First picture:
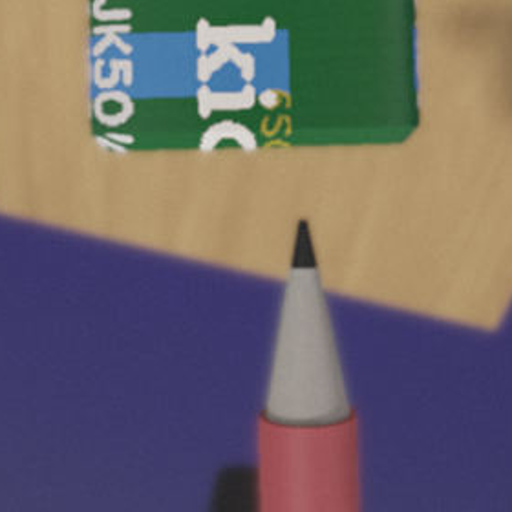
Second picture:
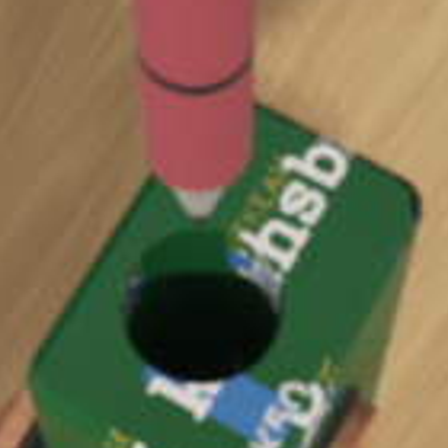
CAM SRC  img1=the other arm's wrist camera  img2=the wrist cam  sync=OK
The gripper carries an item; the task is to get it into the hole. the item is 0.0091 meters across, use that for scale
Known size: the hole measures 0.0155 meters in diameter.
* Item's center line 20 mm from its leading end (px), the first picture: [308, 437]
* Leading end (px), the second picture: [199, 220]
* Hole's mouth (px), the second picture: [201, 304]
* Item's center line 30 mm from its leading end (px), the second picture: [196, 79]
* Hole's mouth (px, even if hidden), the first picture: [270, 142]
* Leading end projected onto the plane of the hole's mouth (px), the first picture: [300, 140]
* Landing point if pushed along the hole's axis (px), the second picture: [200, 249]
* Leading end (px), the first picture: [302, 218]
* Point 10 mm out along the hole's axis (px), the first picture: [273, 255]
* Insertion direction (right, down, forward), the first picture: [-0.03, -1.00, 0.06]
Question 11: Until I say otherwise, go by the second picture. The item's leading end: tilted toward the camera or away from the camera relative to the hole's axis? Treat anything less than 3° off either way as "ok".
ok
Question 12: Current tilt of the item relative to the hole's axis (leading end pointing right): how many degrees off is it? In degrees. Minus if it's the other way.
0
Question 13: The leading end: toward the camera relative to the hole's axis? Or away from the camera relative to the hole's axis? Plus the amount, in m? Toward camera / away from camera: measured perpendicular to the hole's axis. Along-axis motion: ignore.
Away, 0.006 m
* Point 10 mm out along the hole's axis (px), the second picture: [201, 267]
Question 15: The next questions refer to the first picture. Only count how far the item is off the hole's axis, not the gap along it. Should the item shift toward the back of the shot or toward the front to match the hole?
Toward the front
